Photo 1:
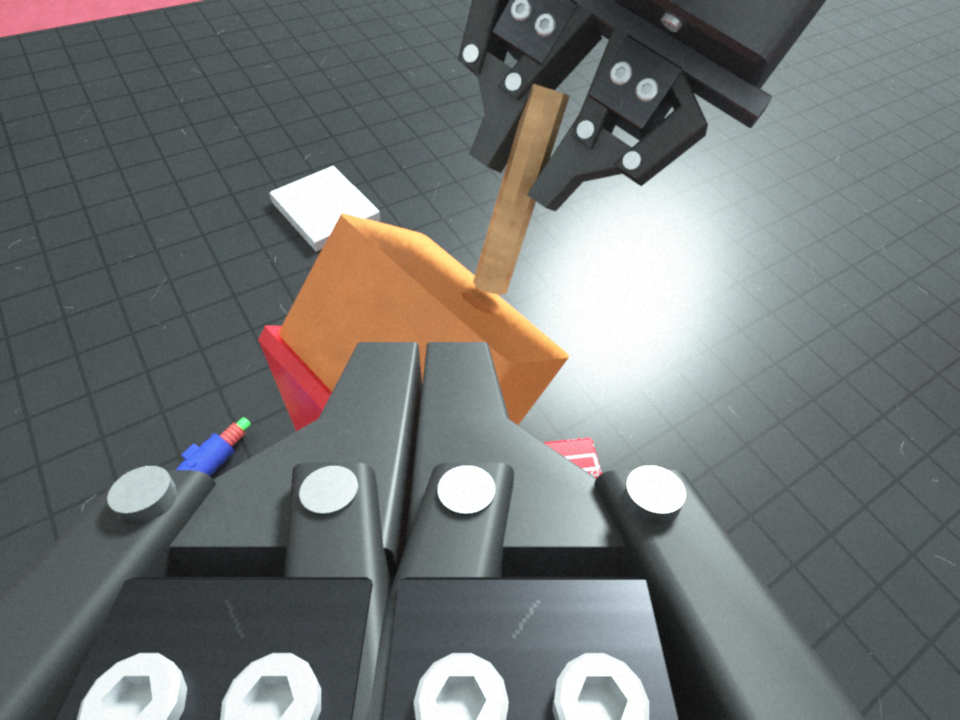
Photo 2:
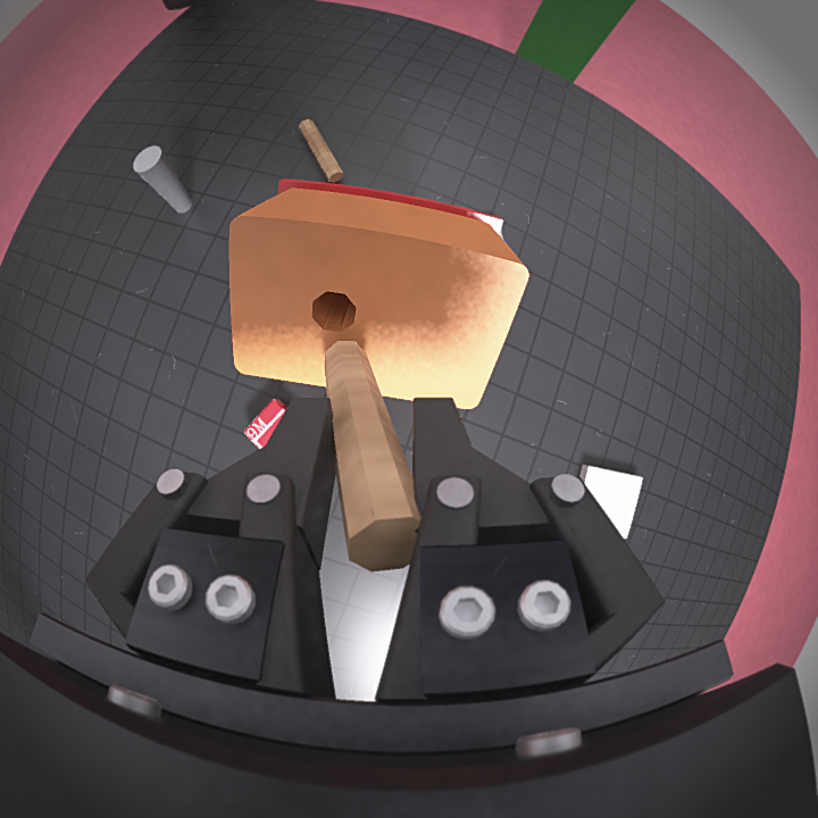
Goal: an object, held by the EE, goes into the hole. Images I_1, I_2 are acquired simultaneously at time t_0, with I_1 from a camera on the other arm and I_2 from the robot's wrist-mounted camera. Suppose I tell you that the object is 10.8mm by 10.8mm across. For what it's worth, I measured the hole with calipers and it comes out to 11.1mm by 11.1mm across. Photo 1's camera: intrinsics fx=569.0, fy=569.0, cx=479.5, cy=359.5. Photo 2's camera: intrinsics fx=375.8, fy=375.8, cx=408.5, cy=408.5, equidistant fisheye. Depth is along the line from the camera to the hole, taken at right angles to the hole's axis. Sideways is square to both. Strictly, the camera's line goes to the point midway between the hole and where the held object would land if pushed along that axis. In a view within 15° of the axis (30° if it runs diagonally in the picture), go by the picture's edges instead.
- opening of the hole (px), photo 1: (476, 303)
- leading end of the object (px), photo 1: (489, 287)
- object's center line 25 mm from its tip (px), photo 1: (512, 212)
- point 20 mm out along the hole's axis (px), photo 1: (512, 248)
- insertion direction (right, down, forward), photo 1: [-0.53, 0.78, 0.33]
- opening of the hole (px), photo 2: (333, 312)
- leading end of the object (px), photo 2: (345, 360)
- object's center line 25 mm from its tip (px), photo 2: (356, 408)
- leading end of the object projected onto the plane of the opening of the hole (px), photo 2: (346, 353)
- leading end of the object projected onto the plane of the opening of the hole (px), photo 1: (484, 295)
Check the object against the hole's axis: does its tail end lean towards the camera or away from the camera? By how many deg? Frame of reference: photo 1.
6° towards
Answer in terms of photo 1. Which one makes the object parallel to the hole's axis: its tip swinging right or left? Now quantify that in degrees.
16° left
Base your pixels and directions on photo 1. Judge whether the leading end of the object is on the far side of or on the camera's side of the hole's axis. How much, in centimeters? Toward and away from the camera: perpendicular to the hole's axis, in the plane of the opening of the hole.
1.26 cm to the far side
